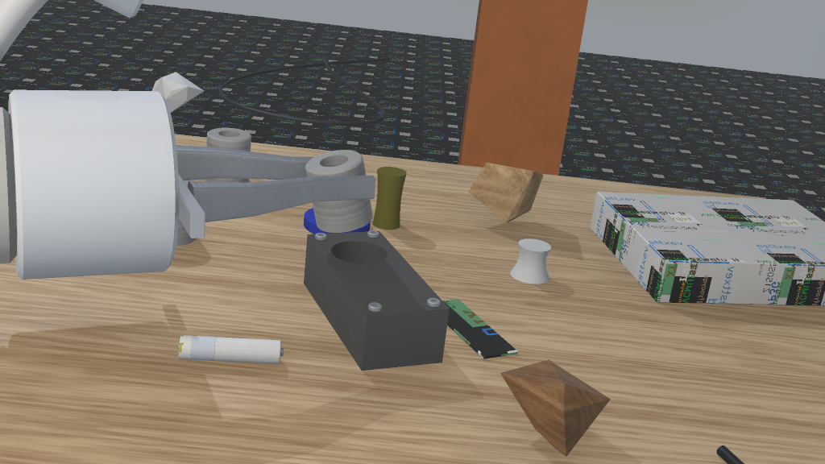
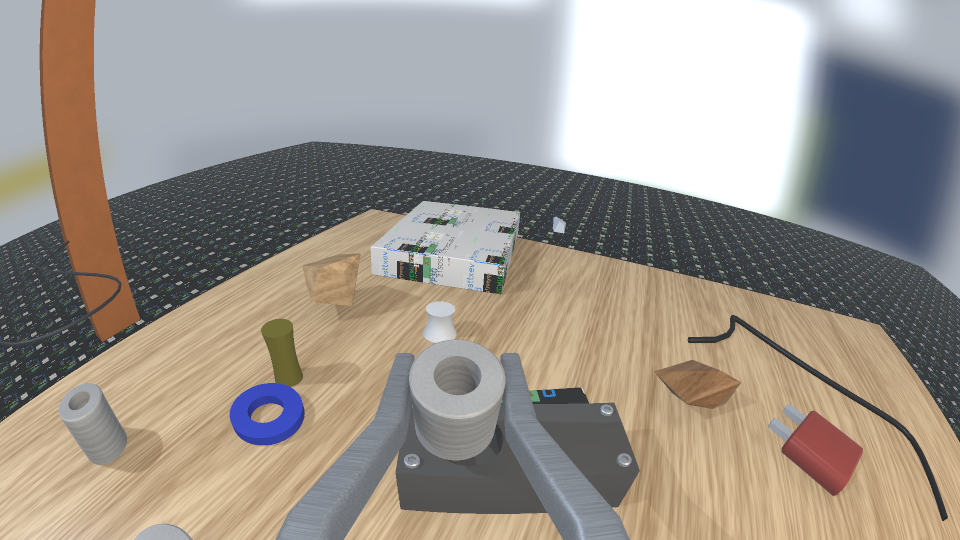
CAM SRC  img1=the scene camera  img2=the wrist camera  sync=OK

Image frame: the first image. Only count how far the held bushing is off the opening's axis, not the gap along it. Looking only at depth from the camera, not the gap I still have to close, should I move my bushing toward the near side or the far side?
Toward the near side.

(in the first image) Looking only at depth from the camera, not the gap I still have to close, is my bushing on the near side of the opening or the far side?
It's on the far side.

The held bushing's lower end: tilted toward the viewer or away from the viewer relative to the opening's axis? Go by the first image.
away

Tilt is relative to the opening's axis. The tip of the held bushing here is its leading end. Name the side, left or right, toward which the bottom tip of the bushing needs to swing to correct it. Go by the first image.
left
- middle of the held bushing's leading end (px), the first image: (344, 219)
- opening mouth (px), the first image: (359, 252)
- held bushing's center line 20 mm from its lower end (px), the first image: (337, 182)
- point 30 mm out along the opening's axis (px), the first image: (364, 195)
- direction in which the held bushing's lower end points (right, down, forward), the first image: [0.14, 0.88, 0.45]
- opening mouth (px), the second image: (467, 437)
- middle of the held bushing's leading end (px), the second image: (455, 424)
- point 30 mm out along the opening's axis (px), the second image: (471, 381)
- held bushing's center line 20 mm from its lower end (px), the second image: (456, 395)
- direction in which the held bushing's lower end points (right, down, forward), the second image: [-0.06, 0.76, 0.65]
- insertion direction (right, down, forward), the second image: [-0.06, 0.90, 0.43]
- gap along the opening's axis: 15.9 mm
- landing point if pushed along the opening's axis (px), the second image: (453, 451)
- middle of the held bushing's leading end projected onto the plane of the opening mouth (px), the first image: (342, 249)

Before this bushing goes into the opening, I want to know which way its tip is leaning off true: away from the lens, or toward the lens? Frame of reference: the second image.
Away from the lens

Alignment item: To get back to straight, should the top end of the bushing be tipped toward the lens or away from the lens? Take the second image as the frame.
The top end should be tipped 15° away from the lens.
